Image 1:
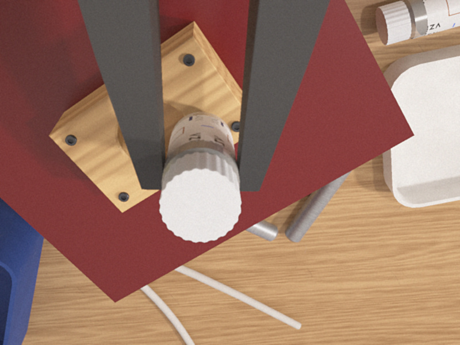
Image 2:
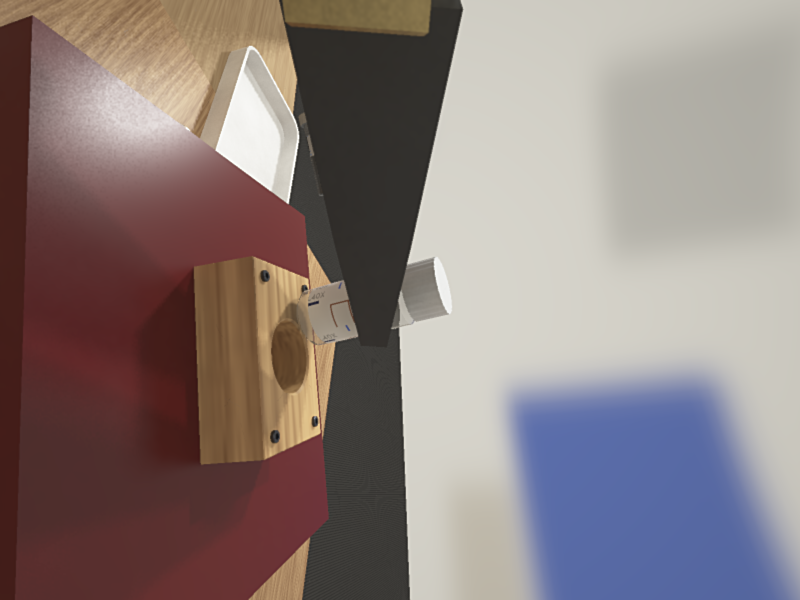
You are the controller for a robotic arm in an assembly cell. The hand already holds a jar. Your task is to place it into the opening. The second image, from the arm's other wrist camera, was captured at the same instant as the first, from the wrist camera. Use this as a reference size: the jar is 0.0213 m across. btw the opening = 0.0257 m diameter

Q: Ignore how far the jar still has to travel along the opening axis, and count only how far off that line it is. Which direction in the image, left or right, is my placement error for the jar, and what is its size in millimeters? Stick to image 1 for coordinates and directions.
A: Right, 17 mm
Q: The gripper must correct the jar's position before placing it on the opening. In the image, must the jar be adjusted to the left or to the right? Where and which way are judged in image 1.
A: To the left
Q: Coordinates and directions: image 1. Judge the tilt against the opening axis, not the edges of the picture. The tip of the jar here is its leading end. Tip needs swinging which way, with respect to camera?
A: Toward the camera.
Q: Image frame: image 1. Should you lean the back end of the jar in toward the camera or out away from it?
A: away
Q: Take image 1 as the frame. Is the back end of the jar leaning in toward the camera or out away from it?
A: toward
